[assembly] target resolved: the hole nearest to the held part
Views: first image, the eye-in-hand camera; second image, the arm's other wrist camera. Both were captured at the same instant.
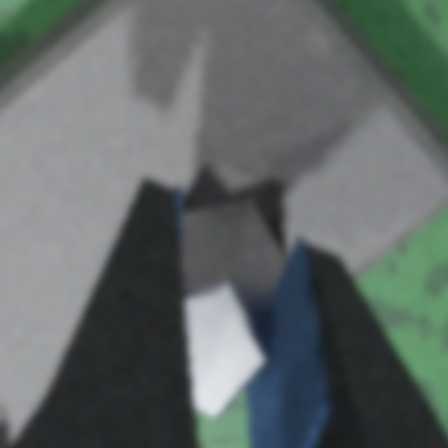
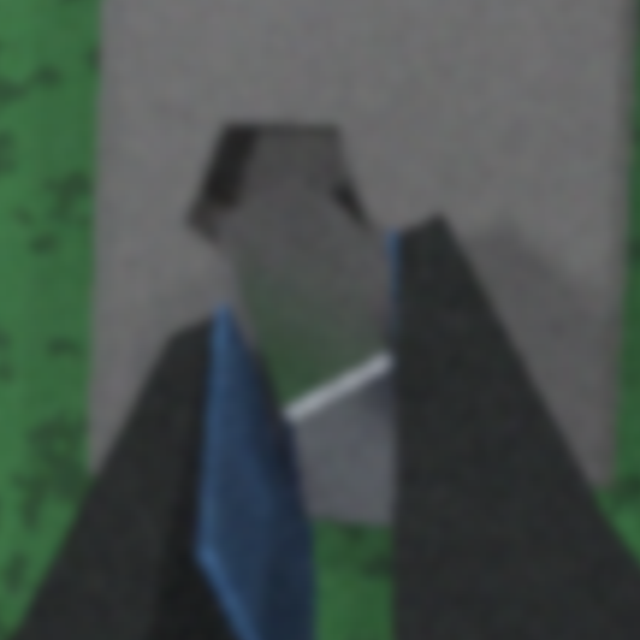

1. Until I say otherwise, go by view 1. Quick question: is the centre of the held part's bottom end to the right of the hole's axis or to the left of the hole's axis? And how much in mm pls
0.3 mm left
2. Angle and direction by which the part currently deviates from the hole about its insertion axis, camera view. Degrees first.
27° counterclockwise
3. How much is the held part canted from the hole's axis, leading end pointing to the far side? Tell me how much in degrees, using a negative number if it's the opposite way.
7
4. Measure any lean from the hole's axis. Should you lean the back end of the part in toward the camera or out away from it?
away
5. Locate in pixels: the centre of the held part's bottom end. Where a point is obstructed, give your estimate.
(228, 253)
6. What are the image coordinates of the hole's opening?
(230, 224)
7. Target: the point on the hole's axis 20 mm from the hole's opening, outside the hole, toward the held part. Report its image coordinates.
(231, 298)
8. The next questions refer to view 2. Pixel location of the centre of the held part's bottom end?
(288, 249)
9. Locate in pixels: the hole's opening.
(278, 202)
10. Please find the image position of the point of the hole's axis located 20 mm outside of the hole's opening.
(285, 308)
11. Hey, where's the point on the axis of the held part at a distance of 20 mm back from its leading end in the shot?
(336, 366)
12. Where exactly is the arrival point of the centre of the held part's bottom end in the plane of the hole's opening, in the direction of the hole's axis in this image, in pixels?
(284, 203)
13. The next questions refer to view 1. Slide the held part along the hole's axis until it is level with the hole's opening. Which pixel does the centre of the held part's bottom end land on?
(228, 221)
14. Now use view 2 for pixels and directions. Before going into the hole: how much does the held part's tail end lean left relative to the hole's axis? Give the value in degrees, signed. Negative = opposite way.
-9
